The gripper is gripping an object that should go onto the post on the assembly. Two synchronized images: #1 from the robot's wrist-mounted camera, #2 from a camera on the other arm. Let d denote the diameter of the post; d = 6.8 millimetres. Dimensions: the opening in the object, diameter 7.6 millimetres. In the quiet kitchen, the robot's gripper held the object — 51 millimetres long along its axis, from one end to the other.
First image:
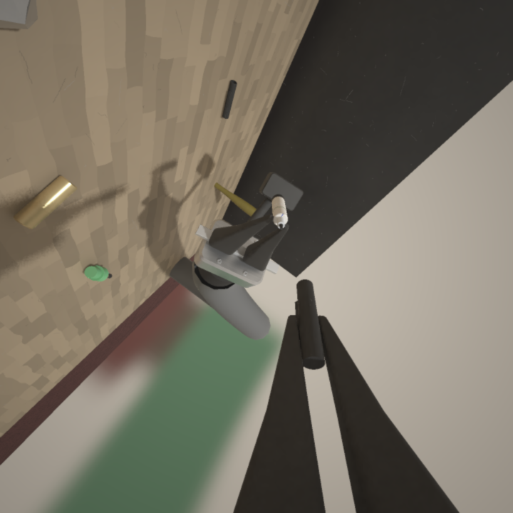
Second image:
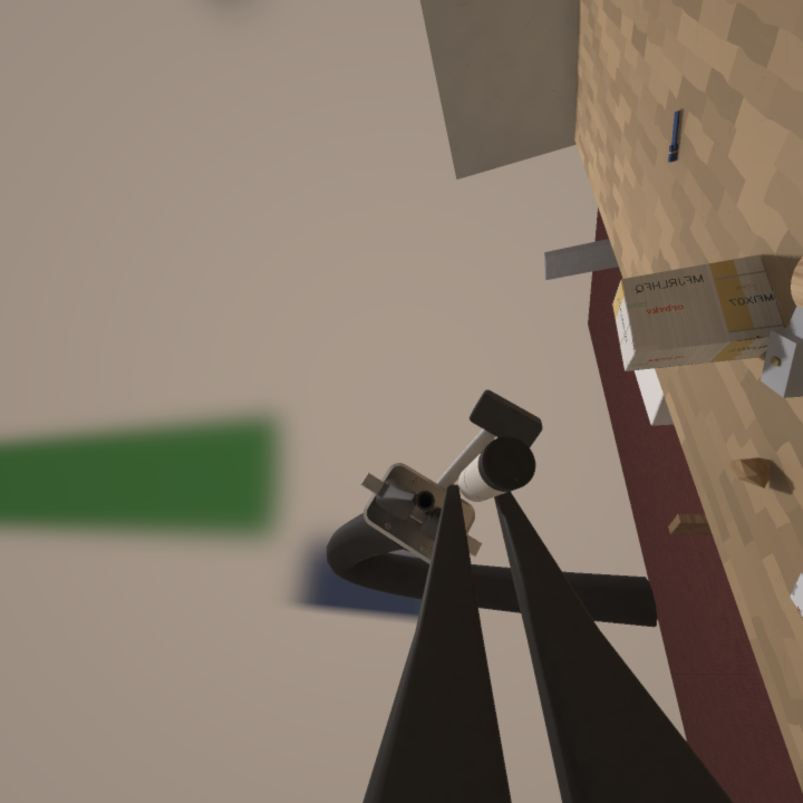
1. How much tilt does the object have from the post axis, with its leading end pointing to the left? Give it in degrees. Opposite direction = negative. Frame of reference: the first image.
-3

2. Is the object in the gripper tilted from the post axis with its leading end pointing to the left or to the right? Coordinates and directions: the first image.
right

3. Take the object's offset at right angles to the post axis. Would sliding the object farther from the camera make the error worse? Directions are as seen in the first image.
Yes

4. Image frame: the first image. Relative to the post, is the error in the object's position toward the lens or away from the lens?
Away from the lens

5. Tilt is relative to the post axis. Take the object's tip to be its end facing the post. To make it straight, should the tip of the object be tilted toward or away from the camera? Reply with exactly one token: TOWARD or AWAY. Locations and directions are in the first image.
TOWARD

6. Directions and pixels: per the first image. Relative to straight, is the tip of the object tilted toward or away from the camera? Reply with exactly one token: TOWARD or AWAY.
AWAY
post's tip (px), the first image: (281, 228)
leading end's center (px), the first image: (304, 285)
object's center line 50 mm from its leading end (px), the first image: (313, 360)
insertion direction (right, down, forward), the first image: [0.02, -0.60, 0.80]
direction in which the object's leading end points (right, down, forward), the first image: [0.09, -0.57, 0.82]
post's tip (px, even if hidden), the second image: (468, 488)
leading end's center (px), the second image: (425, 500)
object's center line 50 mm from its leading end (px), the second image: (426, 507)
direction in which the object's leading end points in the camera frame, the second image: [-0.08, -0.34, -0.94]
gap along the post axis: 57.0 mm
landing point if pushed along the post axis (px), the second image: (434, 488)
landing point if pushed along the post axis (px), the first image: (294, 236)
